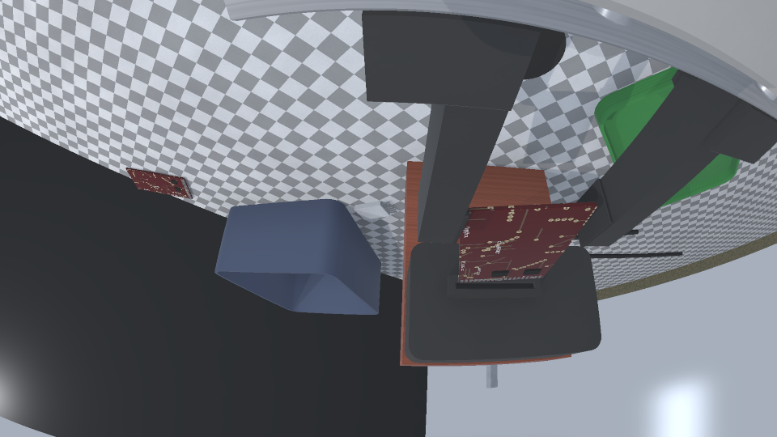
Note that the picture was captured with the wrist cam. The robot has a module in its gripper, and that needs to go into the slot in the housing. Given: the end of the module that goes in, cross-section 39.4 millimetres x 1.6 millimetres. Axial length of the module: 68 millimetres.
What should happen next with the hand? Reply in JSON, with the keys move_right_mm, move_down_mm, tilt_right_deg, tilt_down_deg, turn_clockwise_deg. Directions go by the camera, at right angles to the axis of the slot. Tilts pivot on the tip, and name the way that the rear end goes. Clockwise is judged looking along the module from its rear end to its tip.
{"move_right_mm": 1.4, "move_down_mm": 0.1, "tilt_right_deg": 11, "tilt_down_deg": 0, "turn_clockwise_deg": 0}
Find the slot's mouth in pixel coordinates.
[496, 285]
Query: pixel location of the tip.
[501, 278]
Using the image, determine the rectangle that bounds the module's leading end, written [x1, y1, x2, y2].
[458, 274, 542, 282]
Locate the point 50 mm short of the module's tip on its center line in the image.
[520, 234]
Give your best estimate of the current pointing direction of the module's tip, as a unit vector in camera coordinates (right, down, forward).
[0.19, 0.45, 0.88]
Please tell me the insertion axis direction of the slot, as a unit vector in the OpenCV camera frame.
[0.00, 0.45, 0.89]
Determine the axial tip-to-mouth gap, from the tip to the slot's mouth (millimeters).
11 mm
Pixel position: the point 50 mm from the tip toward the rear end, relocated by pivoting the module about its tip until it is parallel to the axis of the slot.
[548, 233]
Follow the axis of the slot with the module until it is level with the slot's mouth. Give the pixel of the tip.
[494, 285]
